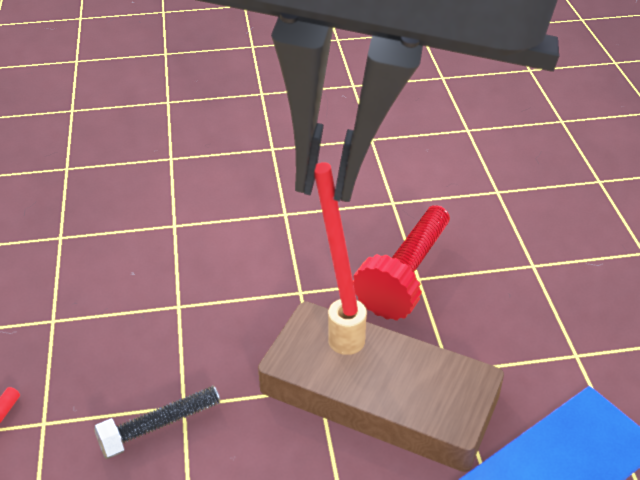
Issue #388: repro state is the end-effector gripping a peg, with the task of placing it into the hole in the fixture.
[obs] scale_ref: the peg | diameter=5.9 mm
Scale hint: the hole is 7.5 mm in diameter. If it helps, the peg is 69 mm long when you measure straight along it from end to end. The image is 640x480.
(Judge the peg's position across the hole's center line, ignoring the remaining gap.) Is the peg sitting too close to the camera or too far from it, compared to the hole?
Too close
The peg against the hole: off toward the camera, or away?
toward the camera
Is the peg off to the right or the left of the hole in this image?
The right
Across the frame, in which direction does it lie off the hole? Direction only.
right
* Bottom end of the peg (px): (350, 309)
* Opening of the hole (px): (347, 311)
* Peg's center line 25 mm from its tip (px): (341, 262)
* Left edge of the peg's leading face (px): (342, 310)
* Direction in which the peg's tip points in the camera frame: [0.16, 0.74, 0.65]
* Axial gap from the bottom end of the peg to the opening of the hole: 3.9 mm
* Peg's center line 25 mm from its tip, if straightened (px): (352, 263)
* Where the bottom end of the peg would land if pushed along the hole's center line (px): (350, 316)
